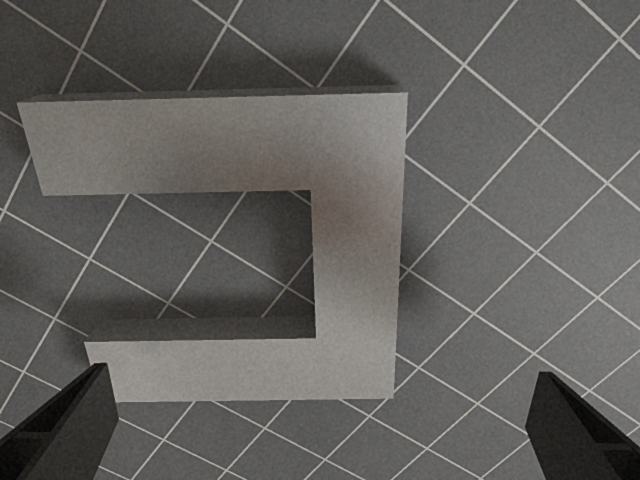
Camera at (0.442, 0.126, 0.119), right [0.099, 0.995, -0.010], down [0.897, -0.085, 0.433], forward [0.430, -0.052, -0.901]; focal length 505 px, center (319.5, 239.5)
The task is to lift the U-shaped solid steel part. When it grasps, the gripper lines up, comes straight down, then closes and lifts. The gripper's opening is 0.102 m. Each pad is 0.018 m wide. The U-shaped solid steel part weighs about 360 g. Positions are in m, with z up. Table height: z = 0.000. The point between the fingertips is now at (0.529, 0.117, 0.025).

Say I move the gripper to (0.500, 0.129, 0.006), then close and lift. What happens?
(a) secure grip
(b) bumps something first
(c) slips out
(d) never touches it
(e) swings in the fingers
a

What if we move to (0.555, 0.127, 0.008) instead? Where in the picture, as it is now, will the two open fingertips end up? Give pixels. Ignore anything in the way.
(192, 418) and (538, 425)

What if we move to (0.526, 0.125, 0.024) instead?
(141, 376) and (563, 385)

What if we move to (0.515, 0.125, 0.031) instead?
(118, 361) and (582, 370)

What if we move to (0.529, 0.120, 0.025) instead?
(126, 391) and (544, 399)
